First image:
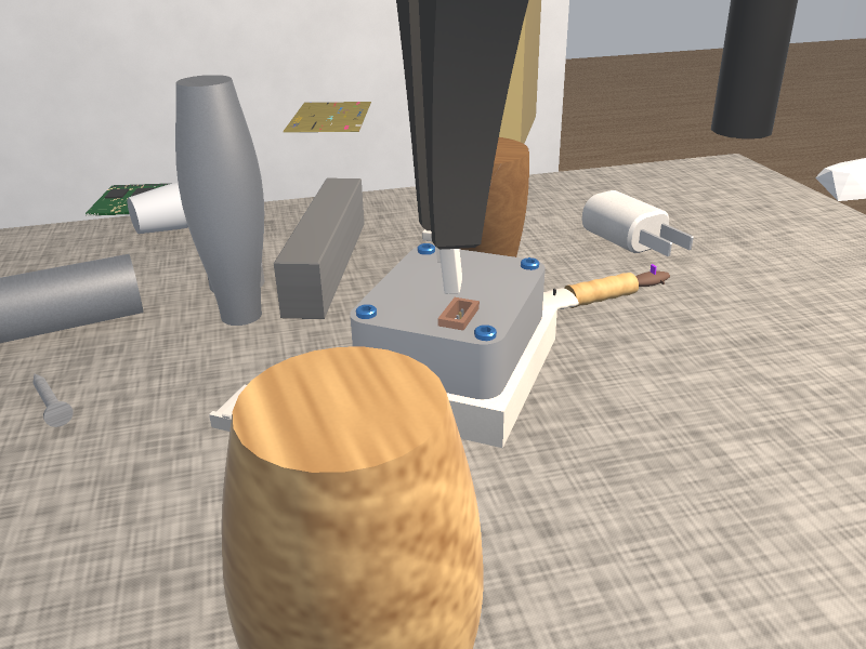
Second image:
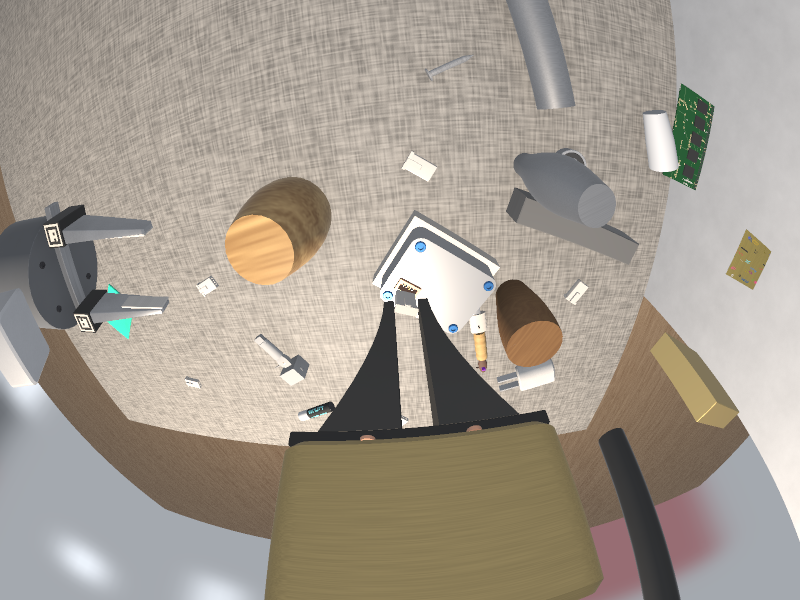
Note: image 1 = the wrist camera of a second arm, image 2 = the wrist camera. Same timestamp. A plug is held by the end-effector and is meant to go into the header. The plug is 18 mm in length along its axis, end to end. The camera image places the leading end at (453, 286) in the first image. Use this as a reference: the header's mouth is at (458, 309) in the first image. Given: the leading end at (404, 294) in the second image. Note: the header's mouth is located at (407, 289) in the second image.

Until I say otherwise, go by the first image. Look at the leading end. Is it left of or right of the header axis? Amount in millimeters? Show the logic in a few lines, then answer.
Leading end at (453, 286), header at (458, 309)
Gap along the axis ≈ 8.9 mm
Pushed straight in, it lands at (453, 312)
Its miss has a component of 5.1 px left
Scale that way ≈ 3.33 px/mm
Offset = 5.1 / 3.33 = 1.5 mm
Answer: left, 1.5 mm
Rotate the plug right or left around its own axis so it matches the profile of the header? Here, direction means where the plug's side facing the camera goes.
left
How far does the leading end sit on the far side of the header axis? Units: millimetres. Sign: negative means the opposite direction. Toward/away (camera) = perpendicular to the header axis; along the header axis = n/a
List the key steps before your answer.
The first image: leading end at (453, 286), header at (458, 309)
The second image: leading end at (404, 294), header at (407, 289)
Let g be the gap along the axis, d the offset away from the first image's camera, and s the offset to the right in the first image
s ≈ -1.5 mm
In the first image it looks 6.9 mm out along the axis: 0.88 g + 0.48 d = 6.9
In the second image it looks -1.6 mm across the axis (right is positive): 0.98 d - 0.18 s = -1.6
Solving: g = 8.9 mm, d = -1.9 mm
Answer: -1.9
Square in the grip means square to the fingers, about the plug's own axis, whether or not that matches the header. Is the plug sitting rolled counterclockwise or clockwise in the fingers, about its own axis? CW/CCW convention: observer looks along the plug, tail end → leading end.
clockwise
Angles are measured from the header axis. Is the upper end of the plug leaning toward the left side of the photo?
Yes
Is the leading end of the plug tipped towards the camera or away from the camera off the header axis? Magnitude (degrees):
towards, 3°
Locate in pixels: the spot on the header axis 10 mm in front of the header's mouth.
(458, 279)
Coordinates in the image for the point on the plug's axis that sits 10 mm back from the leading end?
(450, 254)
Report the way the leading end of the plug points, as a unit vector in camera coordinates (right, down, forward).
[0.12, 0.89, 0.44]
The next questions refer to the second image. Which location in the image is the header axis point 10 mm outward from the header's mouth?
(407, 298)
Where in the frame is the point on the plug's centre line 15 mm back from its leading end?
(406, 307)
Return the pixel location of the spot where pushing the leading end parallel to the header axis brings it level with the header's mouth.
(405, 286)
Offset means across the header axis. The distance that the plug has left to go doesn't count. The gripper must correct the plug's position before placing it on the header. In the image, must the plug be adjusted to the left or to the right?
To the right
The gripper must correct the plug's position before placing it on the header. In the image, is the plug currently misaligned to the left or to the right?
To the left
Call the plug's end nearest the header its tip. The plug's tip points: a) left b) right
a
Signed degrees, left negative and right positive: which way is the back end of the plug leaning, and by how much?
+4°
